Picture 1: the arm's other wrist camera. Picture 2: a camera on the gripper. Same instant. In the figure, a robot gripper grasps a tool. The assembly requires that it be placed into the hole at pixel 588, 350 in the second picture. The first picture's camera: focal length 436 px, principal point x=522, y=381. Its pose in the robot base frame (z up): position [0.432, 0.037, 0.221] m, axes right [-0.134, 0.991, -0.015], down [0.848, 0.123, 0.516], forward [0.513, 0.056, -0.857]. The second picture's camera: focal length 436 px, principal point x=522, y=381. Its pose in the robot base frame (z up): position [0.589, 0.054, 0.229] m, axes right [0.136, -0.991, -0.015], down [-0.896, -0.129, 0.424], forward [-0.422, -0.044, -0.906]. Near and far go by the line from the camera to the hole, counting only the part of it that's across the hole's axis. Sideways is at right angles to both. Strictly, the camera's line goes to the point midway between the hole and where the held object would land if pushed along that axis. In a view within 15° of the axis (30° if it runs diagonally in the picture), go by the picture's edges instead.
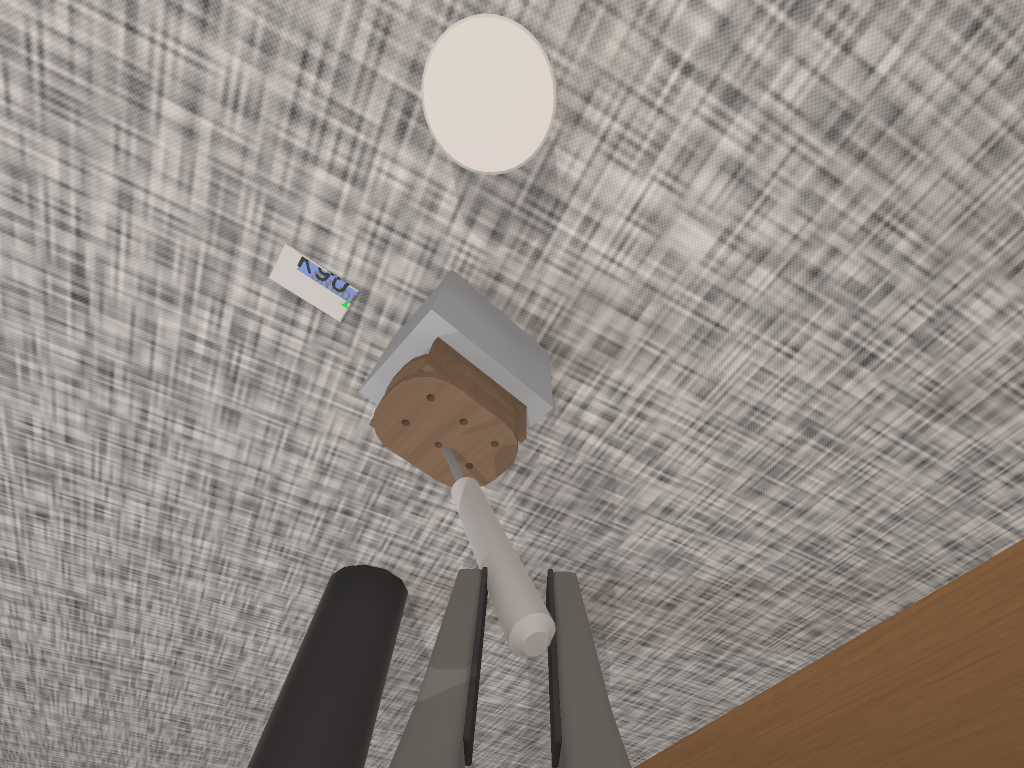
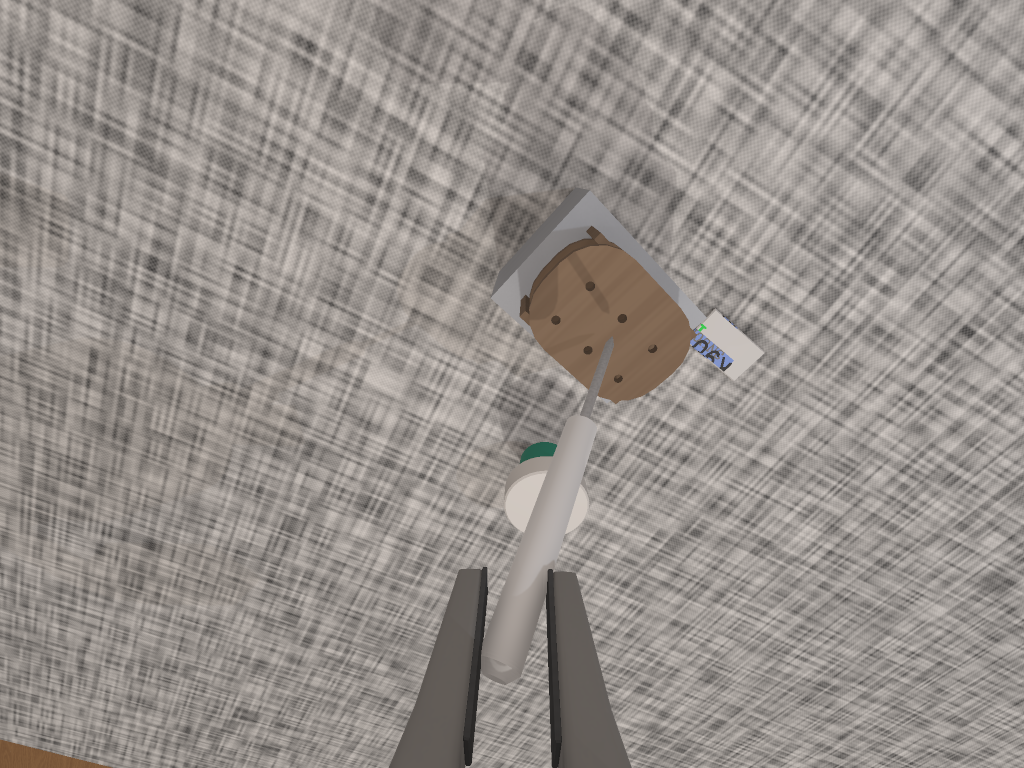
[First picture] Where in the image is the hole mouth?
x=463, y=421

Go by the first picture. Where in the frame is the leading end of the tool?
x=445, y=446

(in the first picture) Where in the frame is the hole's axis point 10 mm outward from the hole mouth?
x=460, y=437

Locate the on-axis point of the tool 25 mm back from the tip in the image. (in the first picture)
x=456, y=470

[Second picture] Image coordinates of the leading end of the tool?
x=612, y=336

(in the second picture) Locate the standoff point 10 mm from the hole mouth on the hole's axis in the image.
x=591, y=361

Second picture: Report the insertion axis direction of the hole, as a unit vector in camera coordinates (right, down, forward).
[0.02, -0.42, 0.91]

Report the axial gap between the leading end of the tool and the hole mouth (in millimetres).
6.4

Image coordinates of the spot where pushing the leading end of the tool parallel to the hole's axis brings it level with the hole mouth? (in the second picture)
x=609, y=330

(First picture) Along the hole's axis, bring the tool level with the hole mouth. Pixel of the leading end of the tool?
x=447, y=436

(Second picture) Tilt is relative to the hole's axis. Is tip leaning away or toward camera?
toward

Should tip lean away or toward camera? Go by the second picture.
away

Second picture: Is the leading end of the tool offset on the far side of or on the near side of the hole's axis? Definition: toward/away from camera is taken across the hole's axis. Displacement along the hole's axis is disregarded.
Near side

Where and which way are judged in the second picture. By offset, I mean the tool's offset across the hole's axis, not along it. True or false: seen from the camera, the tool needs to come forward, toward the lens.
False

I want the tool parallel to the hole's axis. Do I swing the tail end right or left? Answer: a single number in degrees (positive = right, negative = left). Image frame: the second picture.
+26

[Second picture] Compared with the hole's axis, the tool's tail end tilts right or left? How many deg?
26° left
